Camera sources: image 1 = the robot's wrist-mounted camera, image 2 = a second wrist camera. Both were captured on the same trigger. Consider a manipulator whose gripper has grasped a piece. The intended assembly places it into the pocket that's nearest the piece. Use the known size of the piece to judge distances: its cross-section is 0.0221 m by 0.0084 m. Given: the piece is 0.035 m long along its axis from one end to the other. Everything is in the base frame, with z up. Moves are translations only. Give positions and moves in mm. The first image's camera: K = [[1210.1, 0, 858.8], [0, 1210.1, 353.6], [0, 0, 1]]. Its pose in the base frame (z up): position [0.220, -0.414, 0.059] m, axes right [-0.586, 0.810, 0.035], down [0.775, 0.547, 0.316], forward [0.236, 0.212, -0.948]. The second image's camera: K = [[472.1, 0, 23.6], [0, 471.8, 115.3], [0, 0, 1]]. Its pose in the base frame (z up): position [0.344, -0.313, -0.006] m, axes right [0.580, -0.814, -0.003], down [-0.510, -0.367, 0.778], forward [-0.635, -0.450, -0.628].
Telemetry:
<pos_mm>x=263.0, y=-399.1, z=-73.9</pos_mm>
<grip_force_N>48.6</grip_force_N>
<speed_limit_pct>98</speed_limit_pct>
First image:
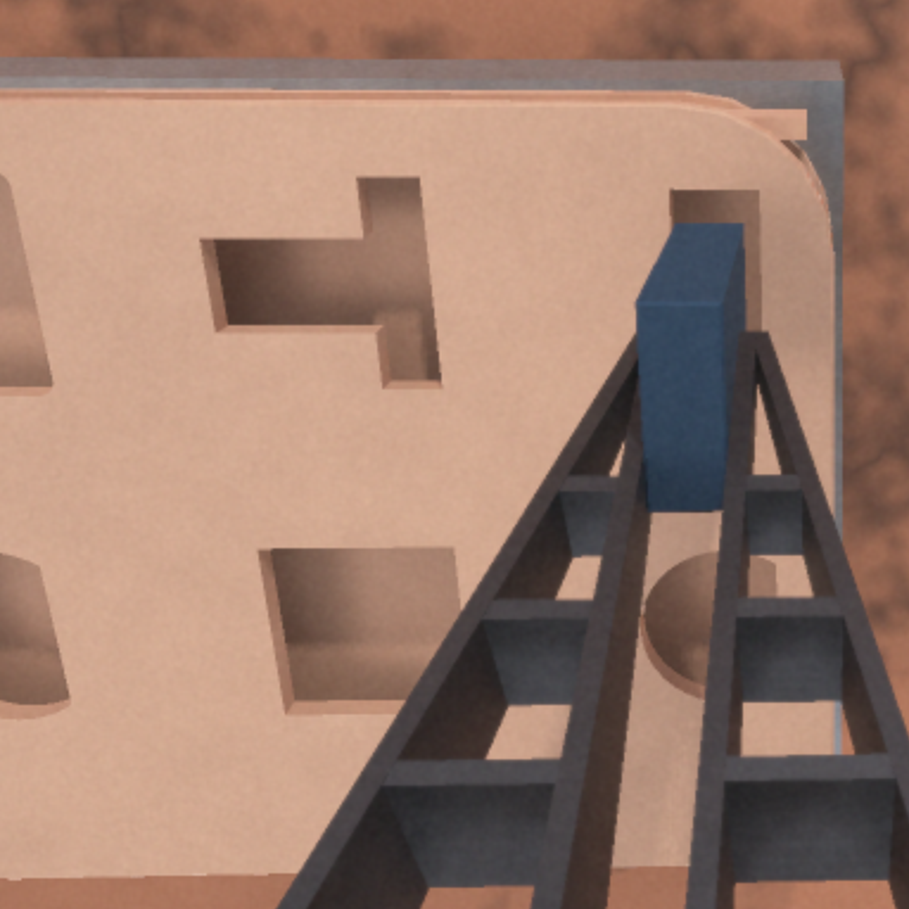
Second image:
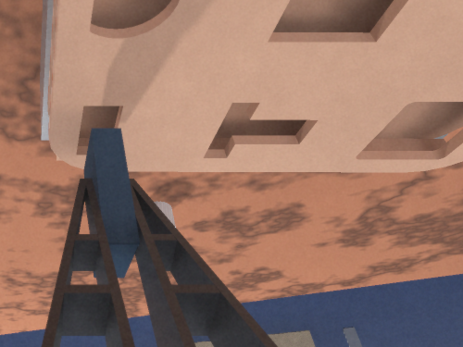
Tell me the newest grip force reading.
48.6 N
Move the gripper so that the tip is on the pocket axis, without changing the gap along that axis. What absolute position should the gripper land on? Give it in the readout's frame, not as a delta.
x=262.1, y=-399.7, z=-73.9
